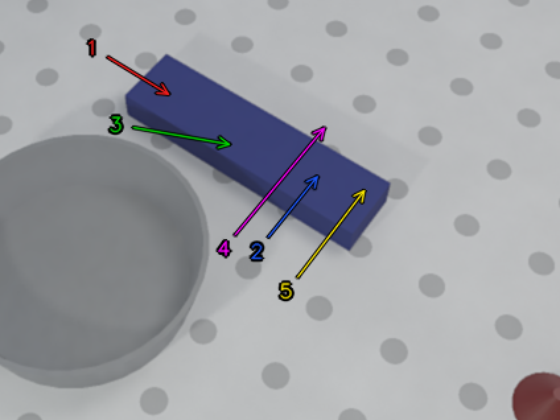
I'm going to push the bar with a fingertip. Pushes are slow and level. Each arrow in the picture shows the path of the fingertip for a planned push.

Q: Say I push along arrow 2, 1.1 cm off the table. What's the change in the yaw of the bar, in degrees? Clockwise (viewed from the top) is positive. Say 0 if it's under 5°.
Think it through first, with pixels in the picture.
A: The push goes from [268, 237] to [317, 176].
In the picture, it goes mostly up.
The center of mass is at [252, 147].
The push's line passes right of the center of mass.
Pushing up, right of the center of mass, turns it counterclockwise.
Answer: -20
